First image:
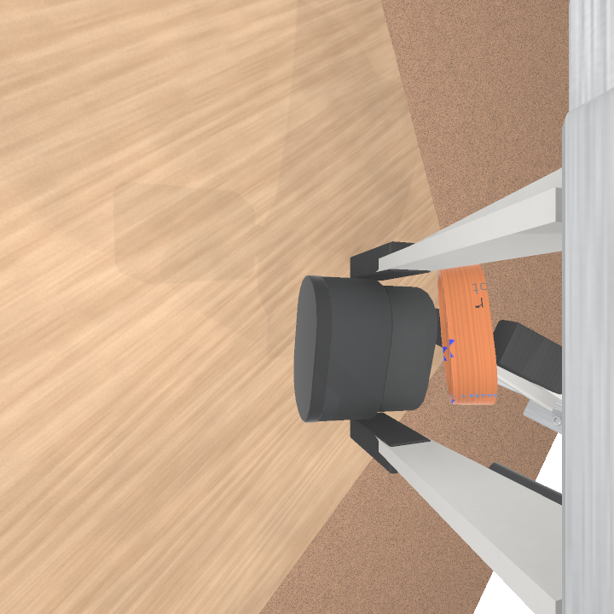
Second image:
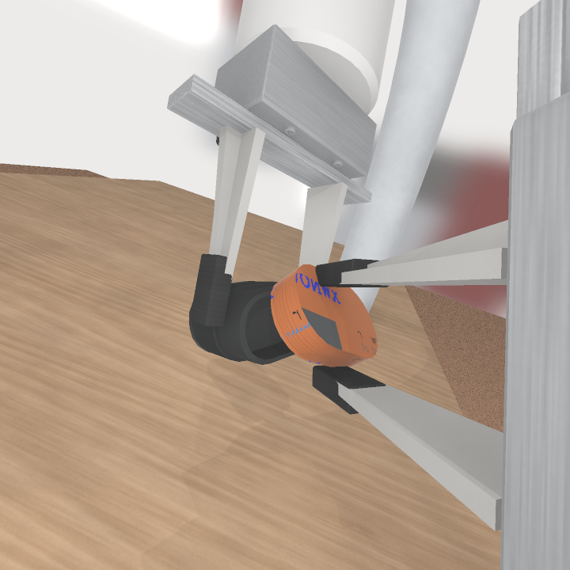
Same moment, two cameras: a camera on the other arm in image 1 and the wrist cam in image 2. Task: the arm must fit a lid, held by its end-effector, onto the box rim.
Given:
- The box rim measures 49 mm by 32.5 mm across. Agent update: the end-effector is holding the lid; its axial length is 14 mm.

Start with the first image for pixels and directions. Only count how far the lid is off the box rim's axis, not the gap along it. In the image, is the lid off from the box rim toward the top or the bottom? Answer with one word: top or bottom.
top

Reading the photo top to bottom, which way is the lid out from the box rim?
Toward the top

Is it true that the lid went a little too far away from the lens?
No

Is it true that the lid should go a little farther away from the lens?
Yes

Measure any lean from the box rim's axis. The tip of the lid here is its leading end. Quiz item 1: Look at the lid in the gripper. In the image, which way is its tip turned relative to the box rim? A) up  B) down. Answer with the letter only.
B

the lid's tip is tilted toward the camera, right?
no

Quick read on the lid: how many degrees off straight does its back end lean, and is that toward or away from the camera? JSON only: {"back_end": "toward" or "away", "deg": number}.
{"back_end": "toward", "deg": 31}

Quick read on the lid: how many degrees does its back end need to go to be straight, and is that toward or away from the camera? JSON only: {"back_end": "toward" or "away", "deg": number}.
{"back_end": "away", "deg": 31}
